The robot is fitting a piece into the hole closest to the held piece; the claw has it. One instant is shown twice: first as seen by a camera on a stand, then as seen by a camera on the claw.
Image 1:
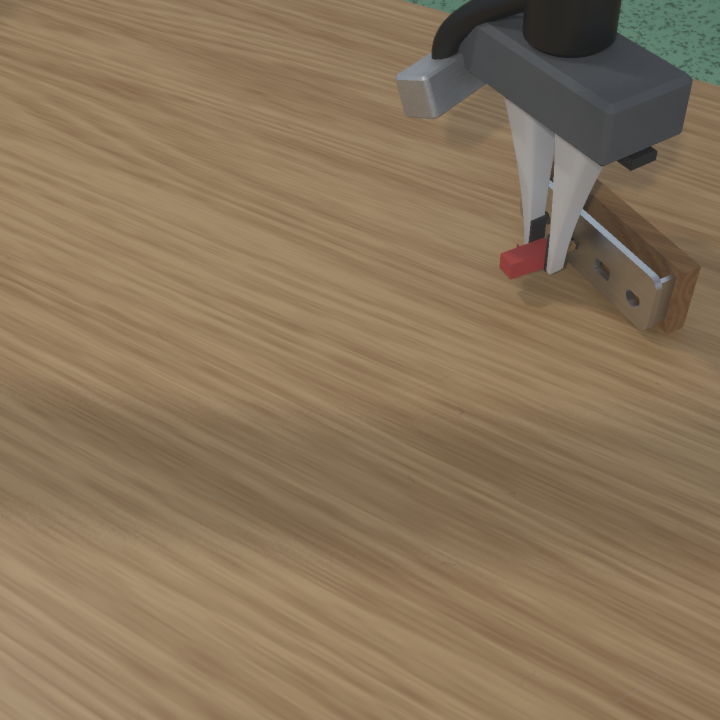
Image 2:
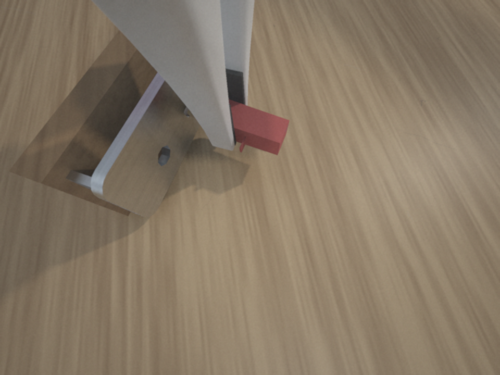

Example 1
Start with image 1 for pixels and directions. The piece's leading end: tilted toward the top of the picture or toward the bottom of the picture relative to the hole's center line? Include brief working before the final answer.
Leading end at (571, 243)
30 mm back along its center line: (526, 259)
If it were straight, that would be at (527, 261)
The difference has a component of 2.3 px toward the top of the picture
At about 1.79 px/mm, that's 2.3 / 1.79 = 1.3 mm
Its tail end leans asin(1.3 / 30) = 2° that way, so its leading end points toward the bottom of the picture
Answer: Down
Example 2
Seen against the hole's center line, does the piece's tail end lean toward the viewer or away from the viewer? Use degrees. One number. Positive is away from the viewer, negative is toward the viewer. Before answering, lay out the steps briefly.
If it were straight, the piece would be seen about 59° from end-on
It's seen about 61° from end-on
Its tail end leans 61 - 59 = 2° away from the viewer, so its leading end points toward the viewer
Answer: 2
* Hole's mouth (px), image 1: (573, 242)
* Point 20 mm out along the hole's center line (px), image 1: (544, 254)
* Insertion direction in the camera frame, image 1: [0.88, -0.36, 0.31]
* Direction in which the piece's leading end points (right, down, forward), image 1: [0.91, -0.32, 0.27]
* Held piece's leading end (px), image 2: (192, 107)
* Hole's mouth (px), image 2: (190, 107)
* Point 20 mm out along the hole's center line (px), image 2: (231, 118)
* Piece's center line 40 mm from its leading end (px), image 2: (275, 135)
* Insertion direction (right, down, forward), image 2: [-0.94, -0.30, 0.12]
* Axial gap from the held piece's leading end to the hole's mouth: 1.3 mm
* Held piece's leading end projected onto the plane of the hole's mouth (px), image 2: (190, 107)
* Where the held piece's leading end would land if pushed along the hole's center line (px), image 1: (573, 242)
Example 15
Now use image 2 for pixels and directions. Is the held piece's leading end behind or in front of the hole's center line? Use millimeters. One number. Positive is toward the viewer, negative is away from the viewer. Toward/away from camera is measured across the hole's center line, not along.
0.1
